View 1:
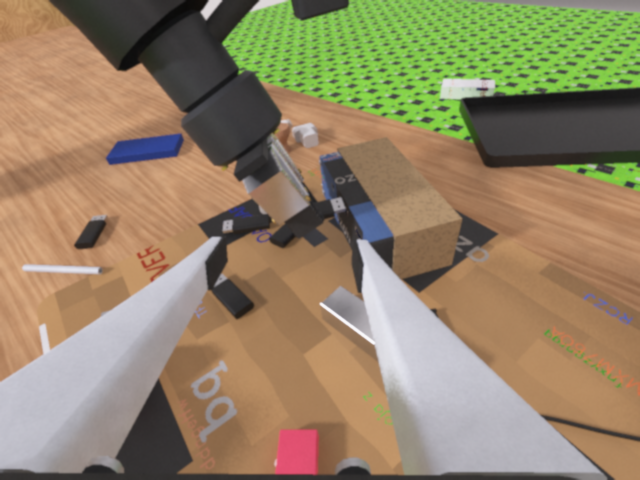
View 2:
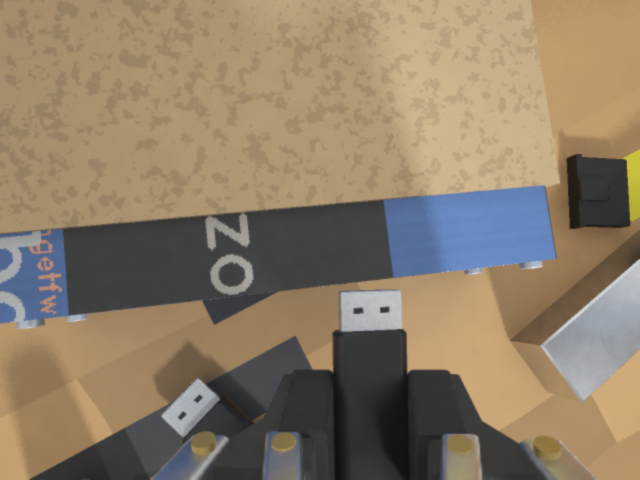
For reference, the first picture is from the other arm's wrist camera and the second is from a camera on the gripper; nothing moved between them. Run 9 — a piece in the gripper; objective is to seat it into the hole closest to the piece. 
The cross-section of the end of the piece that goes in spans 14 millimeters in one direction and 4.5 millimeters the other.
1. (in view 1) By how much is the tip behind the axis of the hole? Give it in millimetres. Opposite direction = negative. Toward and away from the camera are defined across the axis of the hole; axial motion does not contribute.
-9.5
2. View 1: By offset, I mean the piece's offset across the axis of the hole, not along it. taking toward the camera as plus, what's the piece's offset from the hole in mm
+9.5 mm
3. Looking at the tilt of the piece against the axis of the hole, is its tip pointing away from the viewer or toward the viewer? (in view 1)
Toward
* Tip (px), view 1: (343, 204)
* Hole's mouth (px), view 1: (344, 209)
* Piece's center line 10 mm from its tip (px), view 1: (331, 208)
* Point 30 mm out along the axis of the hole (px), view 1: (308, 218)
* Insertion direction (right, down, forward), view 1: [0.96, -0.25, 0.14]
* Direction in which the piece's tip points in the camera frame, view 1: [0.97, -0.24, 0.02]
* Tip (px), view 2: (368, 290)
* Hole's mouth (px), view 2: (338, 284)
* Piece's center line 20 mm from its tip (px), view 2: (370, 378)
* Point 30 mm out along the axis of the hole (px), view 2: (353, 409)
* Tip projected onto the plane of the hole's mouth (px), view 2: (367, 280)
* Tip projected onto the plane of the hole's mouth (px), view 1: (346, 204)
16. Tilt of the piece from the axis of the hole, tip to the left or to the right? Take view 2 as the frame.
Right
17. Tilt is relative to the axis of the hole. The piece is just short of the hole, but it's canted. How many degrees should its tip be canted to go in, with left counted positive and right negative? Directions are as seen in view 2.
+6°
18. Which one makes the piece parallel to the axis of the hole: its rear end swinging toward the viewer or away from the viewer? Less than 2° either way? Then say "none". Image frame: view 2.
Toward
